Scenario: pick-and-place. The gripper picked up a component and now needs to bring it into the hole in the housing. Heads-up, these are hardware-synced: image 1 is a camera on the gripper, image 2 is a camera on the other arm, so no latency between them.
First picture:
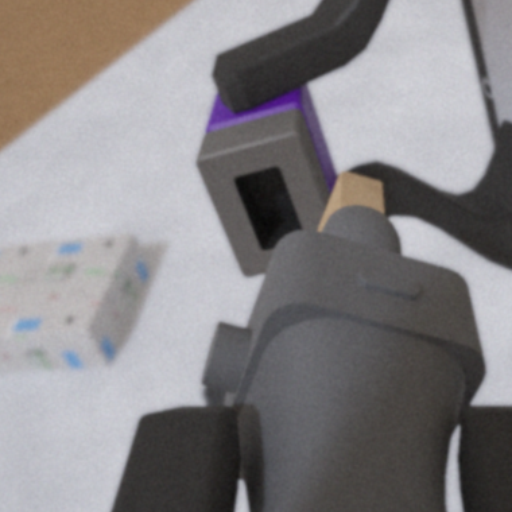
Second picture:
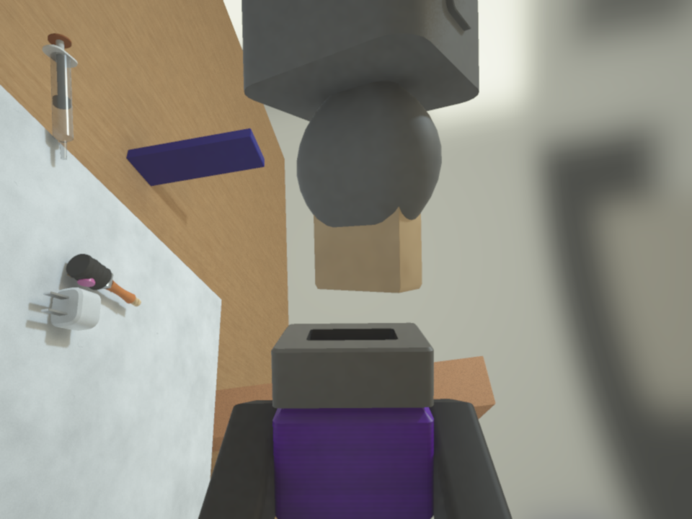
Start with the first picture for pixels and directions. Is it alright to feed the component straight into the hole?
No. Tilt the component's tail end 2° right, pivoting on its tip. Twist it 35° counterclockwise, as seen from its tail end. Shift the component 9.9 mm left and 5.1 mm away from the camera. Then slide it straight in.
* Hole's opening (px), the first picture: (270, 209)
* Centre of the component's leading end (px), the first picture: (346, 210)
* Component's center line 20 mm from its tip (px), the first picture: (346, 322)
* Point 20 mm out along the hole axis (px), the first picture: (260, 306)
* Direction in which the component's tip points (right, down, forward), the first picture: [0.00, -0.44, 0.90]
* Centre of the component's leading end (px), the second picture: (367, 288)
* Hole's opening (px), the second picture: (352, 334)
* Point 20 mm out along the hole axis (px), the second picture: (350, 191)
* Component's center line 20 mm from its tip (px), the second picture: (363, 110)
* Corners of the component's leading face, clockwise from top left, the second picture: (317, 289), (342, 285), (419, 288), (398, 293)
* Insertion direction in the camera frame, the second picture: [0.01, 1.00, 0.07]
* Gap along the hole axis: 8.0 mm
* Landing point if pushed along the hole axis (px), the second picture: (368, 358)
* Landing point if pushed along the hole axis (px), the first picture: (344, 178)
